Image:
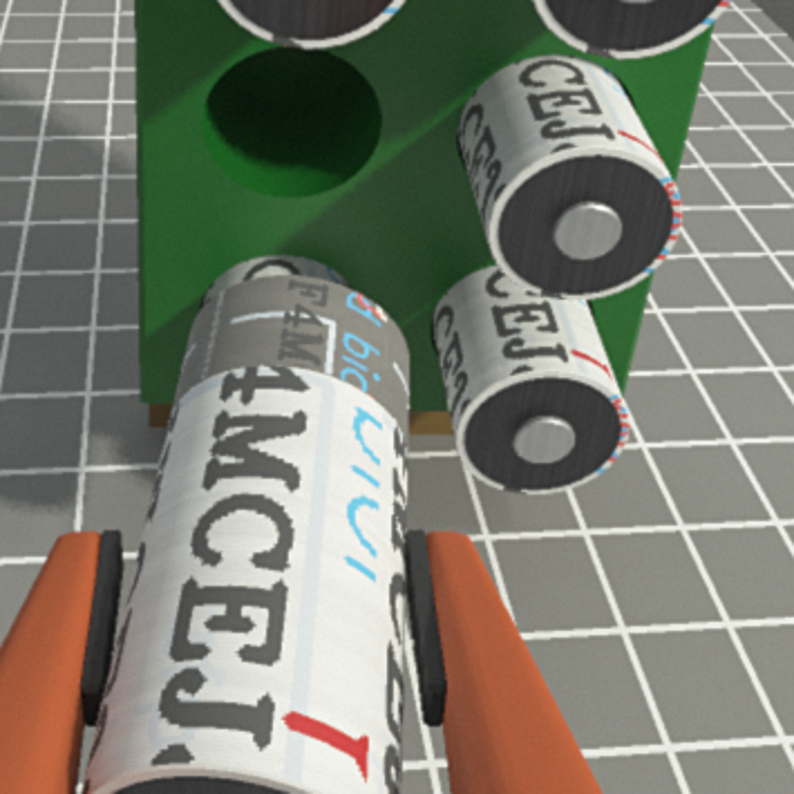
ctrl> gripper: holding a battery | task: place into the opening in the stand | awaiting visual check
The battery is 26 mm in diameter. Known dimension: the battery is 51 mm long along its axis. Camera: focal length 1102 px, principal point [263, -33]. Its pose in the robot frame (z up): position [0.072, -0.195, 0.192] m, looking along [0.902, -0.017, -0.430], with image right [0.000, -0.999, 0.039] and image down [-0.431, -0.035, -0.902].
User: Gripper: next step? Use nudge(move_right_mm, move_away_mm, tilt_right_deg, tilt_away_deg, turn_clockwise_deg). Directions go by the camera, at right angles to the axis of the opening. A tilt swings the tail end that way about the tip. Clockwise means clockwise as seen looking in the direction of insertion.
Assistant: nudge(0.3, -3.3, 8, -4, 0)
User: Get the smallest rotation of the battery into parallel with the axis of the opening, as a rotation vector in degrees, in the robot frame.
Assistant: [0, 5, 7]
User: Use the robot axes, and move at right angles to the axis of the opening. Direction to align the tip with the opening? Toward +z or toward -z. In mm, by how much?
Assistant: +z, 3.4 mm
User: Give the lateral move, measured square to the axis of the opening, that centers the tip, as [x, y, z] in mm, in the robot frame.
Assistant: [0.0, 0.0, 3.4]
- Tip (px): [298, 353]
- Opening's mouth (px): [291, 124]
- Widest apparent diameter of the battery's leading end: 220 px
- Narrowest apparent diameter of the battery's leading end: 151 px
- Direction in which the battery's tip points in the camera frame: [0.13, -0.49, 0.86]
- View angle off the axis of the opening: 34 deg
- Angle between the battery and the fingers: 9 deg
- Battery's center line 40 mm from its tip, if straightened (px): [312, 703]
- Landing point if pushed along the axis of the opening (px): [290, 143]
